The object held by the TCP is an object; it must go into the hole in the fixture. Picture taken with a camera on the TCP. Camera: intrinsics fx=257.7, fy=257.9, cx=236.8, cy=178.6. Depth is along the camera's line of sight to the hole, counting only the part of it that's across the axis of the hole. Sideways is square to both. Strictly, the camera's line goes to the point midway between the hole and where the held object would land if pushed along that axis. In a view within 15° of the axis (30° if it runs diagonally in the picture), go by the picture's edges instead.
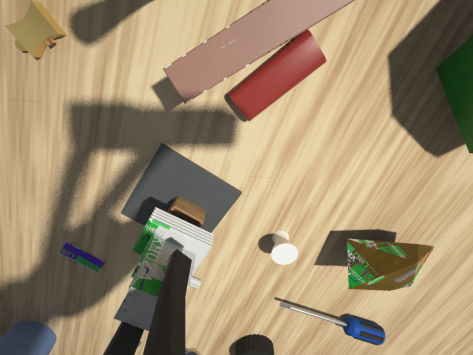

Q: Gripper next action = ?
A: Twist the object 4 degrees clockwise, as seen from its back end. Shift the object 2 mm farther from the camera. Then push it straight in.
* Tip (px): [179, 228]
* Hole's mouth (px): [180, 226]
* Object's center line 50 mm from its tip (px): [160, 282]
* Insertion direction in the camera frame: [0.00, -0.41, 0.91]
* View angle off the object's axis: 37 degrees
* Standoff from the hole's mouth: 6 mm
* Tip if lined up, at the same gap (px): [178, 231]
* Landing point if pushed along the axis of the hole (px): [180, 223]
